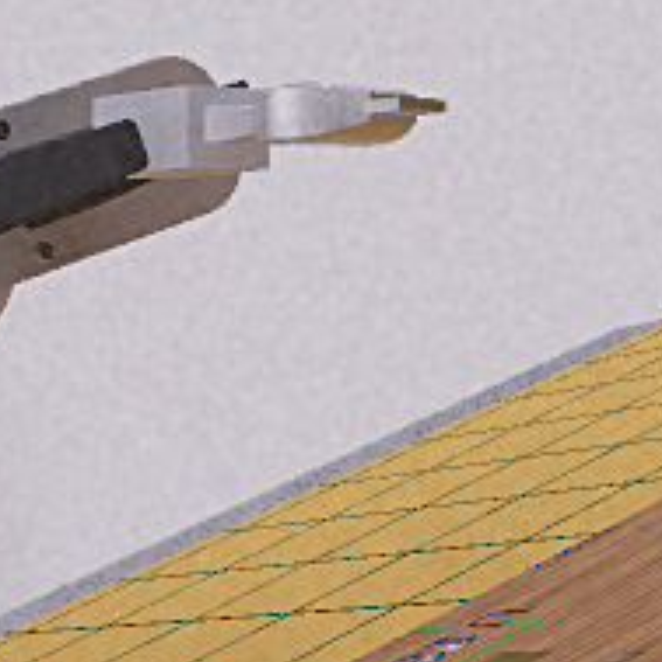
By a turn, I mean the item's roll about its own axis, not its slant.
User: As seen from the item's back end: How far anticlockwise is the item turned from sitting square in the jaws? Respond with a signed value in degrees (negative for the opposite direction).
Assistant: 17
